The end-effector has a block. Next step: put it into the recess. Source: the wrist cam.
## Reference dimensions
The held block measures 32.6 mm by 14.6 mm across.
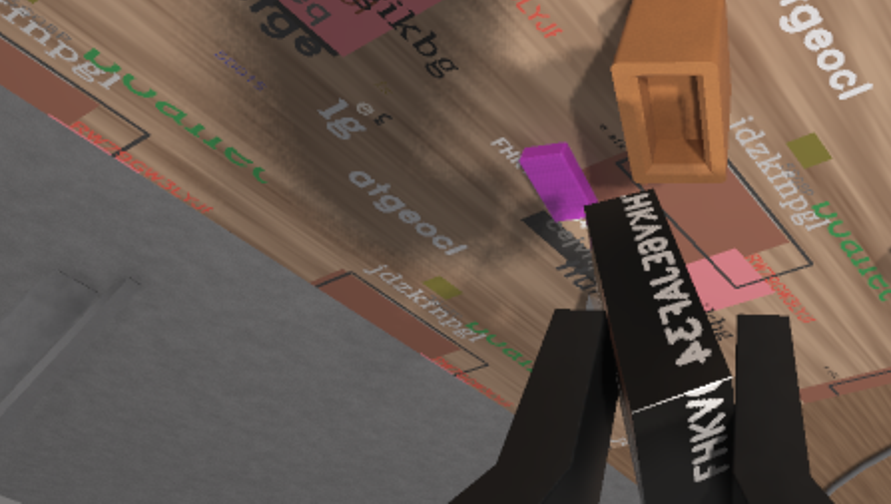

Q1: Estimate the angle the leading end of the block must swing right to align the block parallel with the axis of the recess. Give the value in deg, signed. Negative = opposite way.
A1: 19
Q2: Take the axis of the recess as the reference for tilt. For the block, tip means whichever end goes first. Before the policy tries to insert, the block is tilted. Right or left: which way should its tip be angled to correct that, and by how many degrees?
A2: Right, 19 degrees
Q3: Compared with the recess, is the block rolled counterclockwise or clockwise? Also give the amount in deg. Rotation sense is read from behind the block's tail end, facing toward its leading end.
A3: 2 deg clockwise
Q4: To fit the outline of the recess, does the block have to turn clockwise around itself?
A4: No
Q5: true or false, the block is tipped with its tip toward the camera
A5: false
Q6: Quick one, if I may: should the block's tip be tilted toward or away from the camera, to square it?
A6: Toward
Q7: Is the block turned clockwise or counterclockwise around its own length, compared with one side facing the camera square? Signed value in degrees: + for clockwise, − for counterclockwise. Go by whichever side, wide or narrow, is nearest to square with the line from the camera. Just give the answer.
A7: 7
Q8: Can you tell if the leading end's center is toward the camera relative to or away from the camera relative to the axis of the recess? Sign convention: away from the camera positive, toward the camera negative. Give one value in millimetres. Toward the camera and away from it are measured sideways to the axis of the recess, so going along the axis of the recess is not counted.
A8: -6
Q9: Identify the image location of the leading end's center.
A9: (627, 258)
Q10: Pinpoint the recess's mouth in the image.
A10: (672, 127)
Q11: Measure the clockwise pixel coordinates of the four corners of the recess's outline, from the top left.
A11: (636, 81), (696, 80), (705, 169), (651, 169)
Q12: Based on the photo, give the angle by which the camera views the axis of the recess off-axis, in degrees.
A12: 44
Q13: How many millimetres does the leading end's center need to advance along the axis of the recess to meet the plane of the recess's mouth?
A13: 48 mm
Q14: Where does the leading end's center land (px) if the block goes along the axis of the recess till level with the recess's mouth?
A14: (657, 109)
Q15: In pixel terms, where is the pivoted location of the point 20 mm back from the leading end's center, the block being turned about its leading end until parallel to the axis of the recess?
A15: (609, 350)
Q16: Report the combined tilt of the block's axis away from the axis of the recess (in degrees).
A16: 26
